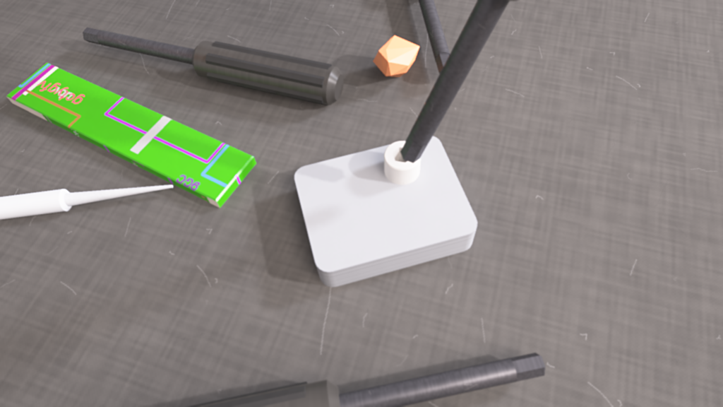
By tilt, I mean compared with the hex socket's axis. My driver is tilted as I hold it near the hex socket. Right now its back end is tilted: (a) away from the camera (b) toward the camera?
a
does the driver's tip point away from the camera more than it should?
no
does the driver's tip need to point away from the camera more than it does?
yes
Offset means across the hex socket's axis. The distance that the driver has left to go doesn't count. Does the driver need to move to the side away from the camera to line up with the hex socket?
Yes
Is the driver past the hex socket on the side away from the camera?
No
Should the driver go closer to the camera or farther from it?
Farther
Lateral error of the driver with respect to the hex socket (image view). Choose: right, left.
Right
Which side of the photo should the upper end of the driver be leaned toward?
The left.
